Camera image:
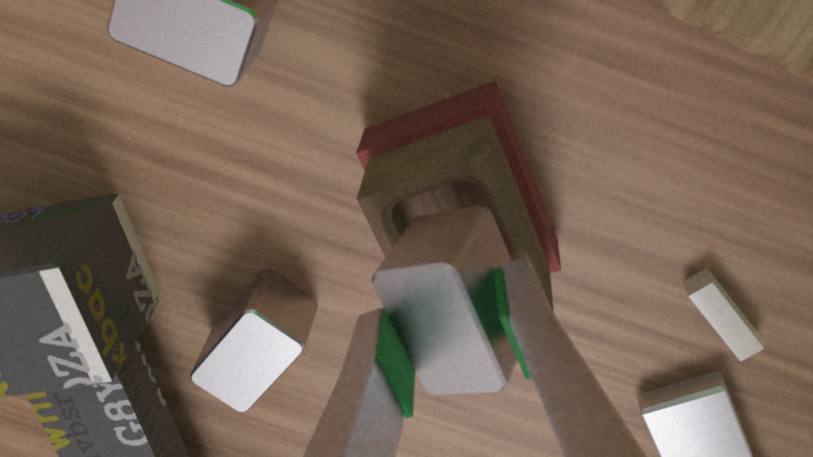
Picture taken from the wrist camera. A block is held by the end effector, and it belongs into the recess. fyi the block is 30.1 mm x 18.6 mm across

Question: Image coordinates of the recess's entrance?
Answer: [457, 258]

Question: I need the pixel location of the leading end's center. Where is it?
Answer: [474, 271]

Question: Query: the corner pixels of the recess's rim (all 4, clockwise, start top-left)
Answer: [384, 210], [475, 179], [527, 303], [440, 329]

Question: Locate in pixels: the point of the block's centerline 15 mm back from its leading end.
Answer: [449, 315]

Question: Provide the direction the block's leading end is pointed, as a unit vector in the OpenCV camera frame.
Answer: [0.38, -0.53, 0.76]

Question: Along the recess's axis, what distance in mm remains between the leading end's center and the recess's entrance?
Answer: 9 mm

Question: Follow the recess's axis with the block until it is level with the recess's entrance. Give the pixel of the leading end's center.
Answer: [475, 249]

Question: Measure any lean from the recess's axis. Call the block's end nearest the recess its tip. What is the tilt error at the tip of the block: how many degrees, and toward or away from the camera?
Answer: 7° toward the camera

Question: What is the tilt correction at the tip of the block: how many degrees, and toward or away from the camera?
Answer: 7° away from the camera

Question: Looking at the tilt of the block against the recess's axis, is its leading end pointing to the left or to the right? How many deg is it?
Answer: 17 degrees right

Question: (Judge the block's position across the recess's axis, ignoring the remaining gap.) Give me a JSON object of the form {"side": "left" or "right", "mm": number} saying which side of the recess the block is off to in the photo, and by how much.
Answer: {"side": "right", "mm": 4}

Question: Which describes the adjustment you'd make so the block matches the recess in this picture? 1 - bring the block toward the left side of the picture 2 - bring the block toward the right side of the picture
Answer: 1

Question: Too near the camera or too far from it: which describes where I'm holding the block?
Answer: Too near the camera.
